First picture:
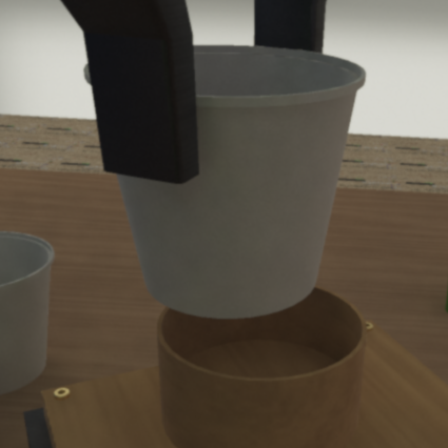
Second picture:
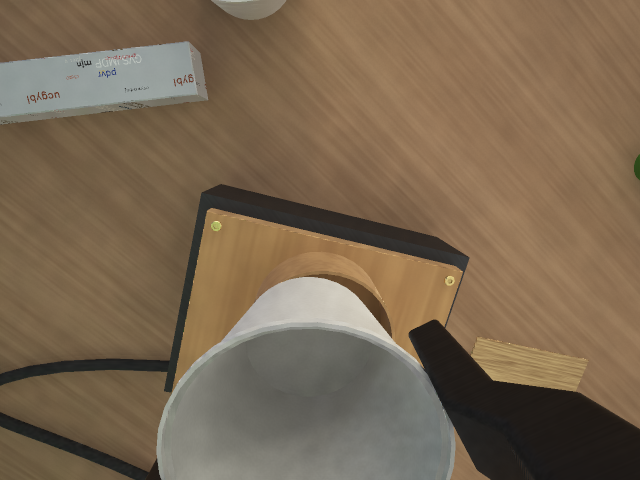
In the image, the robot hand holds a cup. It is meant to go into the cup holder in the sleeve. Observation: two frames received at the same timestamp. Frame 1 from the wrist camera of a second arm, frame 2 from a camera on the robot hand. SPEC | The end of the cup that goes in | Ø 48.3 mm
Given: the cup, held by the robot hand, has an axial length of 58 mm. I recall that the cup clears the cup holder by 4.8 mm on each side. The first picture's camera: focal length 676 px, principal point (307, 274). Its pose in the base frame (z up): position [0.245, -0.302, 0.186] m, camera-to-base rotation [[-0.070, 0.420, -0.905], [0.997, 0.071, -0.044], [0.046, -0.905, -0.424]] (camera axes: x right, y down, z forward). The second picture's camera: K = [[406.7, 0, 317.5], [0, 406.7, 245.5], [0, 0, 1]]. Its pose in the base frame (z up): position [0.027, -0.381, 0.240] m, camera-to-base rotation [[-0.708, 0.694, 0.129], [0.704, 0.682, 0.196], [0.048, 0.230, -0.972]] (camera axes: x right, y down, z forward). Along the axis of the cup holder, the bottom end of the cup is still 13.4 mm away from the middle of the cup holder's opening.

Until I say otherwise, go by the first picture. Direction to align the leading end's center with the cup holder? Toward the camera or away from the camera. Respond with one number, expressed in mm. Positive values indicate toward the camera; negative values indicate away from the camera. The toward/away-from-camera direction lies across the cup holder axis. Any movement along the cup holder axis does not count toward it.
+3

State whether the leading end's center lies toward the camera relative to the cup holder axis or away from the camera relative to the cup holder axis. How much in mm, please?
3 mm away

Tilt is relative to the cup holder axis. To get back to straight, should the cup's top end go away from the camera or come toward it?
Away

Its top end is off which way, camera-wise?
Toward the camera.
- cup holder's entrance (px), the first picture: (263, 322)
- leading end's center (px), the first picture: (231, 275)
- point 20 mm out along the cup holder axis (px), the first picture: (264, 259)
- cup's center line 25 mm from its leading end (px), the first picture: (230, 192)
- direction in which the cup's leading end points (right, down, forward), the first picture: [-0.03, 0.89, 0.46]
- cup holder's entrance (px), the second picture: (320, 342)
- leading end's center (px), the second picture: (308, 339)
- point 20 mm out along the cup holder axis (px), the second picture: (324, 368)
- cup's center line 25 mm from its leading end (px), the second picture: (308, 378)
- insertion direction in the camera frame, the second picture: [-0.05, -0.23, 0.97]
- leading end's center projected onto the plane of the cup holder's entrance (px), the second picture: (307, 324)
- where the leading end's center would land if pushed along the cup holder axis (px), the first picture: (232, 316)
